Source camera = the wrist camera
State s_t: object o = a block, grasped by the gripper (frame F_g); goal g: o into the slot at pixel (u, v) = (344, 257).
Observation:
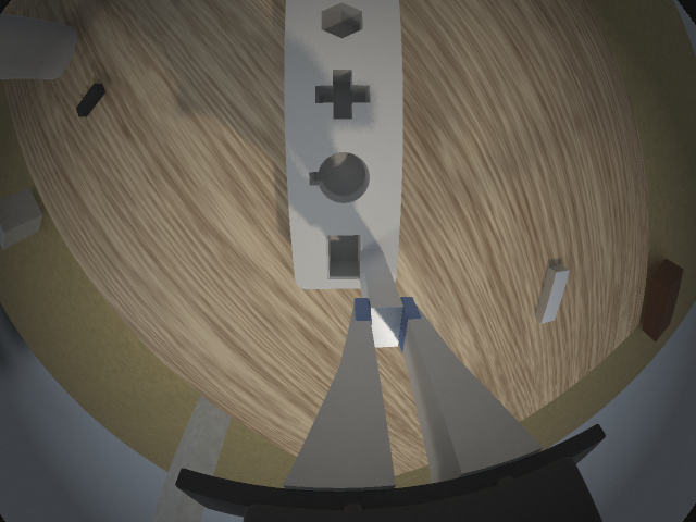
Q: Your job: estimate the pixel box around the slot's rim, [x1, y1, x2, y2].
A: [327, 235, 360, 277]

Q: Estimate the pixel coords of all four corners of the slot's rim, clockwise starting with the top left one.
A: (327, 236), (360, 235), (360, 277), (329, 277)

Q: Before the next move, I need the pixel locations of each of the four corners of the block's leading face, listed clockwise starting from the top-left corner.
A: (360, 250), (382, 250), (380, 281), (360, 282)

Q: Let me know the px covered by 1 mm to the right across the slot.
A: 1.5

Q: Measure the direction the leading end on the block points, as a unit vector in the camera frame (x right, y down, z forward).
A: [-0.01, -0.41, 0.91]

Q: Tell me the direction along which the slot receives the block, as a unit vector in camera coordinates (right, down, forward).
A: [-0.01, -0.41, 0.91]

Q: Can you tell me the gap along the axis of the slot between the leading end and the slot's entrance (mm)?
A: 1

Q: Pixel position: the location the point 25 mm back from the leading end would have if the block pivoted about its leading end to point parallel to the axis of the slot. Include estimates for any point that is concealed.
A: (375, 284)

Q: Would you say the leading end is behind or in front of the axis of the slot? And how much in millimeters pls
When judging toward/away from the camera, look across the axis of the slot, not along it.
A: 9 mm behind

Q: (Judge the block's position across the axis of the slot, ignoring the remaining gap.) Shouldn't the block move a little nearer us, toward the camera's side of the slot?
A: Yes

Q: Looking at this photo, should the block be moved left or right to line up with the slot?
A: It should be moved left.

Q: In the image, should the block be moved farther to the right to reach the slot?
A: No
